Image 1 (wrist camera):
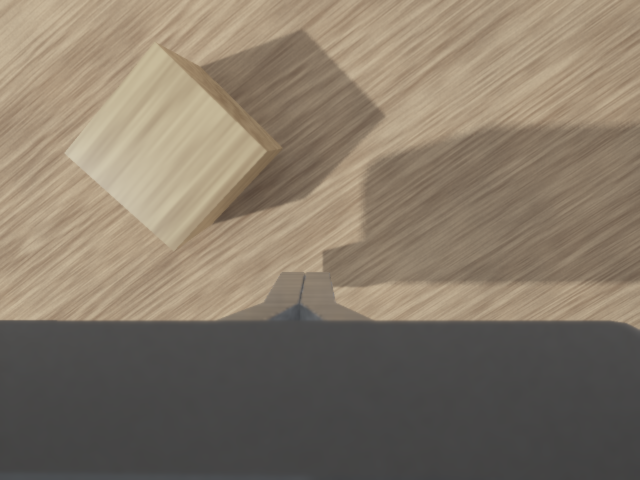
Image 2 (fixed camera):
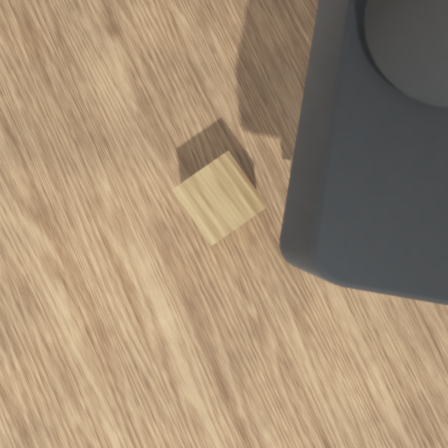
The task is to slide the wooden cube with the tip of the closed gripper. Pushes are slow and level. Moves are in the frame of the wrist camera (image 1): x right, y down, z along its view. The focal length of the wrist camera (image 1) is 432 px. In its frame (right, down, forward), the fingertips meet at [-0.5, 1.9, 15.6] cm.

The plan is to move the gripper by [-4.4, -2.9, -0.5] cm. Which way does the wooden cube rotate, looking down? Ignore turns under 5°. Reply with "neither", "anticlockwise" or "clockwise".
clockwise

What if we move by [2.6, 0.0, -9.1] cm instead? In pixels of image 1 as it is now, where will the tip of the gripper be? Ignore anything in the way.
[459, 363]
